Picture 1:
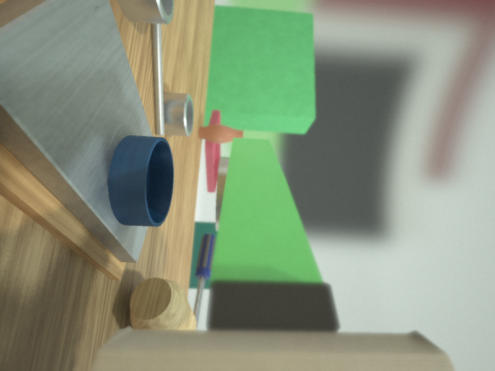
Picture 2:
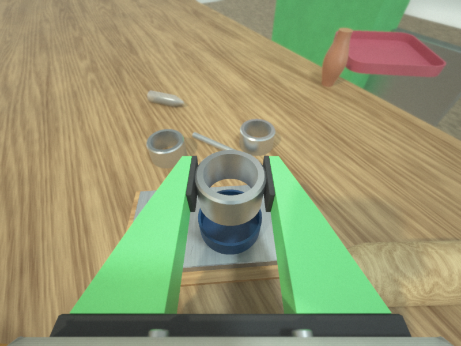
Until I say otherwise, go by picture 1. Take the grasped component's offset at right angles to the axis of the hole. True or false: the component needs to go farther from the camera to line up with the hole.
True
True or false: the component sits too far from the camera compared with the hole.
False
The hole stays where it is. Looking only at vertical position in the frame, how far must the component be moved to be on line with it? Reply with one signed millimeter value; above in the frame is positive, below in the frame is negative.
+3.6 mm
